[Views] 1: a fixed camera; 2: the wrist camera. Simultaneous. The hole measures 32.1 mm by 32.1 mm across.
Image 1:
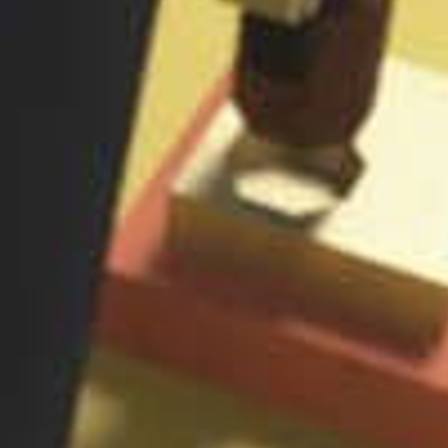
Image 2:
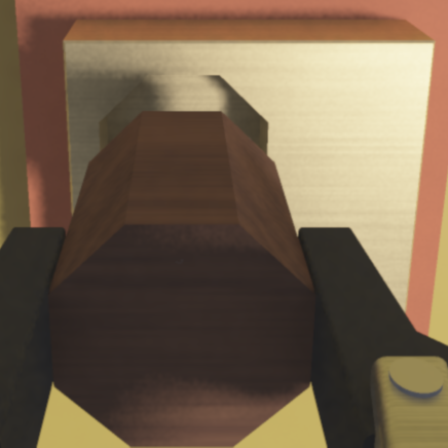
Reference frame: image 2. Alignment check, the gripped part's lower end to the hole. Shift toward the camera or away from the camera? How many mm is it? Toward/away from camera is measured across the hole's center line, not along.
0.0 mm

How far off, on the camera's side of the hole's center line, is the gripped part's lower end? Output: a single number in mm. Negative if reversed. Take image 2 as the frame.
0.0
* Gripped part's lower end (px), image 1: (302, 104)
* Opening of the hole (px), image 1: (294, 161)
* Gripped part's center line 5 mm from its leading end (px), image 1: (305, 87)
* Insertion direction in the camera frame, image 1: [0.02, 0.68, 0.73]
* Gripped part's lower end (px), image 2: (181, 197)
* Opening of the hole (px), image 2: (183, 155)
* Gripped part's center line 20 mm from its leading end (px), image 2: (181, 261)
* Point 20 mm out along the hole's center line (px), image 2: (183, 203)
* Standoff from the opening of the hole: 17.9 mm
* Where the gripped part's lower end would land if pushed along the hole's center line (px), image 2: (182, 155)
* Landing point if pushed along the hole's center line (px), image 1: (294, 162)
